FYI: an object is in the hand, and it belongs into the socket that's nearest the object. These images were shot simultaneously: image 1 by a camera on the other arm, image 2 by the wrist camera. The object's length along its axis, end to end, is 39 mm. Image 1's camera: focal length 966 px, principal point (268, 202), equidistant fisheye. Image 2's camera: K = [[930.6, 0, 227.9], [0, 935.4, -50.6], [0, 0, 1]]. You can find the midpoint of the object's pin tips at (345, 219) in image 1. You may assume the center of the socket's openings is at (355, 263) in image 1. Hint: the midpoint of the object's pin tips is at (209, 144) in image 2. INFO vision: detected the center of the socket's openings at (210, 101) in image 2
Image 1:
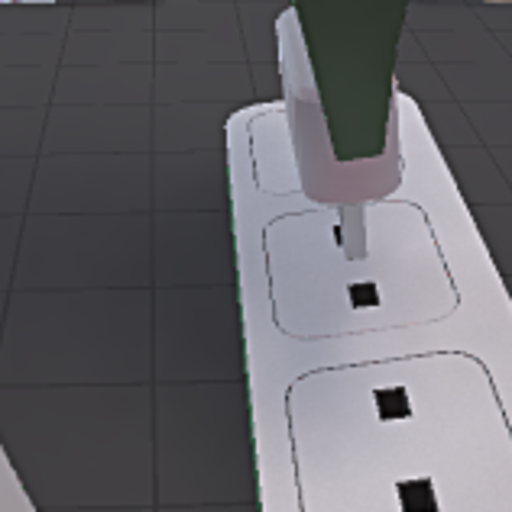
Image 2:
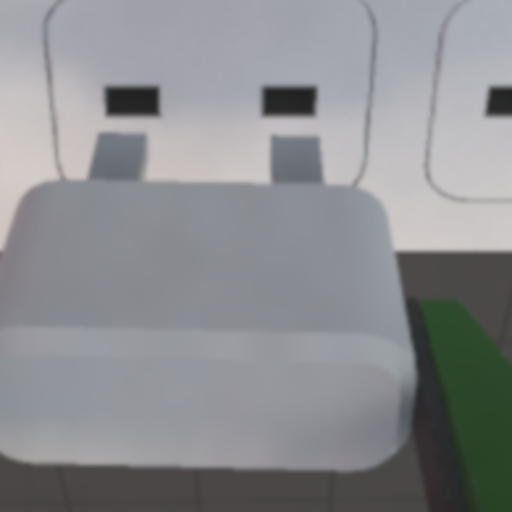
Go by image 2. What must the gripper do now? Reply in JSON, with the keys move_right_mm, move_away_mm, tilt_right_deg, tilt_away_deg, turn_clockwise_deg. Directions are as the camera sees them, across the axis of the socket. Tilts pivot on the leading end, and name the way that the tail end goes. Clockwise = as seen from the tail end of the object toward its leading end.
{"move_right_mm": 0.0, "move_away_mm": 1.2, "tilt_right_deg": 2, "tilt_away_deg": 0, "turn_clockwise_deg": 0}
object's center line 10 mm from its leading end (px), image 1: (342, 177)
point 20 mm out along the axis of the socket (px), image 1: (349, 180)
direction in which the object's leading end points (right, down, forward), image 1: [0.11, 0.83, 0.54]
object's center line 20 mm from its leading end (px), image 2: (200, 258)
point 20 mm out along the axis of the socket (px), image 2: (207, 199)
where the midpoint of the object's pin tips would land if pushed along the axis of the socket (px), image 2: (210, 94)
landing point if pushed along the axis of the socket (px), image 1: (349, 264)
